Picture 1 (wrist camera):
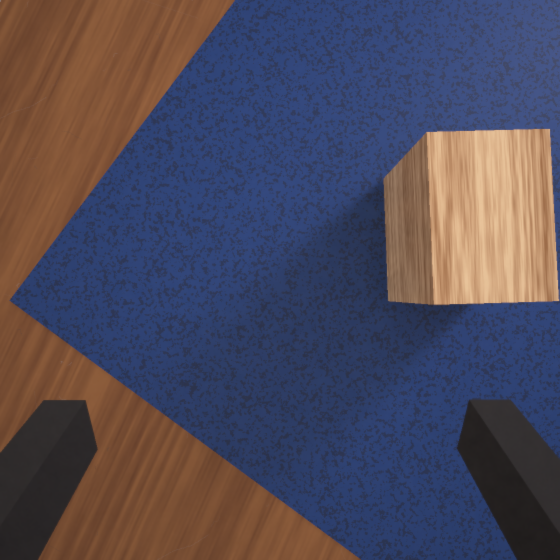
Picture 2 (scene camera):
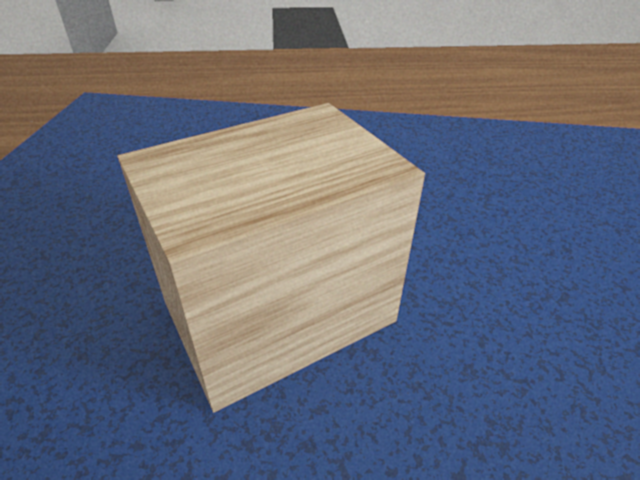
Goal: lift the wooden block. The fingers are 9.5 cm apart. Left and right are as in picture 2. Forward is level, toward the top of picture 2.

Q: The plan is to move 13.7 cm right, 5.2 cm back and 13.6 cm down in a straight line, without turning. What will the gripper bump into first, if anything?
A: The wooden block
